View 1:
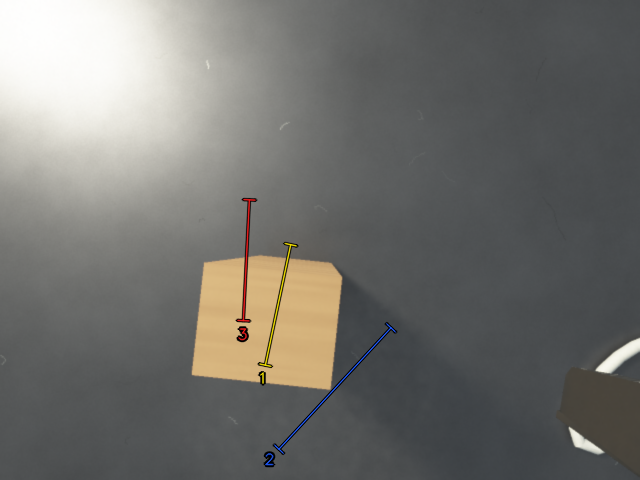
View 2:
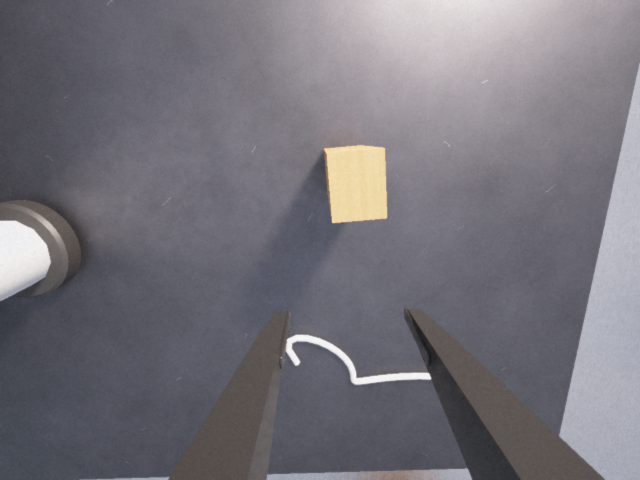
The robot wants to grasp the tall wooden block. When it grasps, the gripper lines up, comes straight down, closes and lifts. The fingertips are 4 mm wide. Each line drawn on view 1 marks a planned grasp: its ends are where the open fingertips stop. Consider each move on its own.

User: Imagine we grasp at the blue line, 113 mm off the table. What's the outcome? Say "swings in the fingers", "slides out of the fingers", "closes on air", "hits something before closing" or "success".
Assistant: closes on air

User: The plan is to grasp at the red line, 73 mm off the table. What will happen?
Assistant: A finger hits the tall wooden block on the way in.
